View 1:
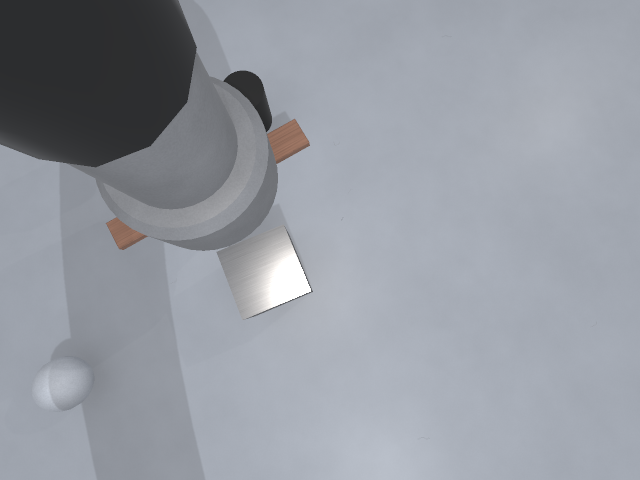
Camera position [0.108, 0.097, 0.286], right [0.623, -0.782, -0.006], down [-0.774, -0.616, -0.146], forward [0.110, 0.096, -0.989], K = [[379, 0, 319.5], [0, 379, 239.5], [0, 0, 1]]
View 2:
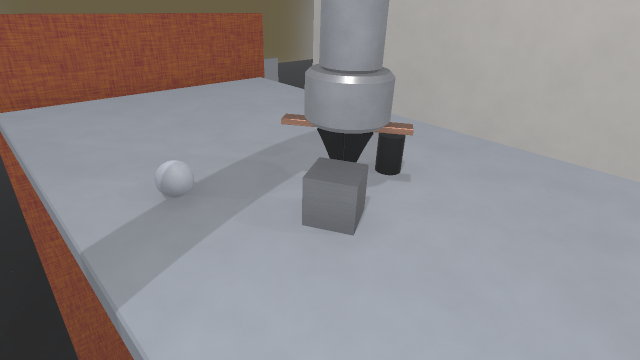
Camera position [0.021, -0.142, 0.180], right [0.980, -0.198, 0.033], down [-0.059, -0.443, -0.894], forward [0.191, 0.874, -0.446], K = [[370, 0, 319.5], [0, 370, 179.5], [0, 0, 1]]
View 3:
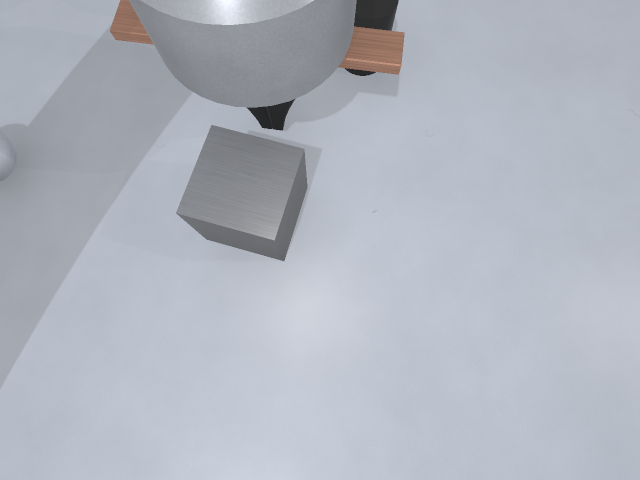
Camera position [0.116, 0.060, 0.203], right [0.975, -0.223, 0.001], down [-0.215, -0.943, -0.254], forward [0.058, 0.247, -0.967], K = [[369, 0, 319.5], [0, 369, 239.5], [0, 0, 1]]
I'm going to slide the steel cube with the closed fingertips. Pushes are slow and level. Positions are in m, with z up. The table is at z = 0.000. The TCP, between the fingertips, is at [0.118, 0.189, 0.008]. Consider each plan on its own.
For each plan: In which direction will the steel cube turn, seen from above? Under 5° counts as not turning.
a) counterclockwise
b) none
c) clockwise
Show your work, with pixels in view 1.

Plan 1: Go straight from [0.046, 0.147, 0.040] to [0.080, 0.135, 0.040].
Center of mass: [268, 273]
Path: [200, 322] to [249, 292]
Looking along the push, its line passes 0.006 m right of the center of mass.
Pushing on the right turns it counterclockwise.
Answer: a

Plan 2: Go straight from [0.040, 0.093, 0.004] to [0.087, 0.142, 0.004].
Center of mass: [268, 273]
Path: [268, 374] to [256, 279]
Looking along the push, its line passes 0.012 m left of the center of mass.
Pushing on the left turns it clockwise.
Answer: c
